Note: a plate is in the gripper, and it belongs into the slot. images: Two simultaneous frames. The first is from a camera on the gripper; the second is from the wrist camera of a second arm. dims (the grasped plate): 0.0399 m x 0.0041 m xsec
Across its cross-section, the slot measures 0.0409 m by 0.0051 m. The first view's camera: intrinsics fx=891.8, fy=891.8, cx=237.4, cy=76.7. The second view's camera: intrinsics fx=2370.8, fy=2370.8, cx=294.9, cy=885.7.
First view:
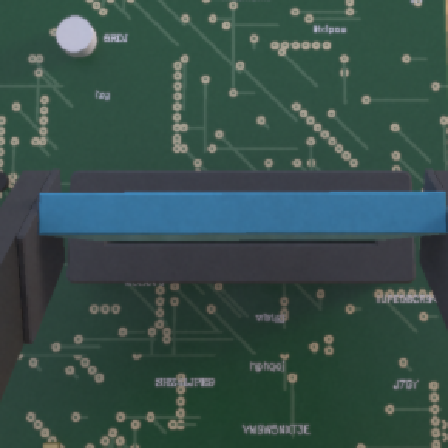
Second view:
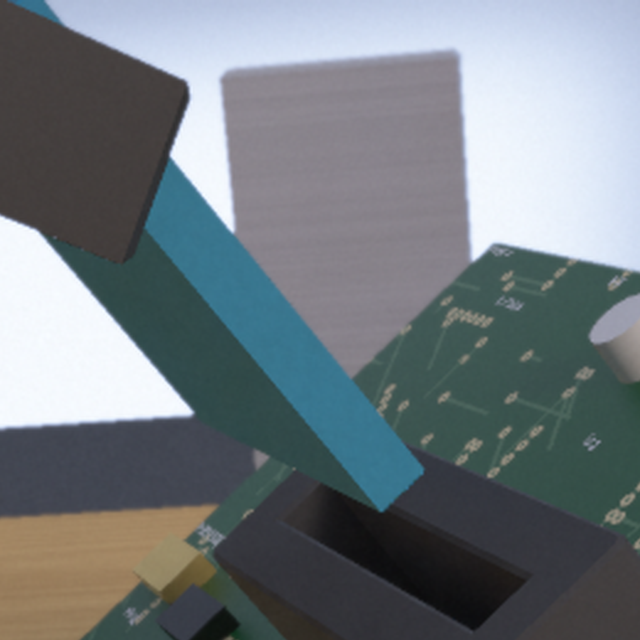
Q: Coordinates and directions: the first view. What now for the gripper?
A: It's lined up and straight, so guide it straight in.
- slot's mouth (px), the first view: (241, 226)
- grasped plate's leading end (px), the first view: (241, 225)
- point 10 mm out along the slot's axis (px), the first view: (241, 224)
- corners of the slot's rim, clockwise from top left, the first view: (107, 209), (374, 209), (375, 243), (106, 243)
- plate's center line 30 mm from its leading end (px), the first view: (242, 217)
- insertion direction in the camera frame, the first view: [0.00, 0.20, 0.98]
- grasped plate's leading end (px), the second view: (303, 445)
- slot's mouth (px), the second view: (390, 544)
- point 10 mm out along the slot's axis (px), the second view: (310, 448)
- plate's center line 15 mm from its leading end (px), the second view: (174, 292)
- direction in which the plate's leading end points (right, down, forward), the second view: [0.61, 0.64, 0.46]
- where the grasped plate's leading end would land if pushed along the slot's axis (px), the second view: (388, 546)
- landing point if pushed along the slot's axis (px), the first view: (241, 228)
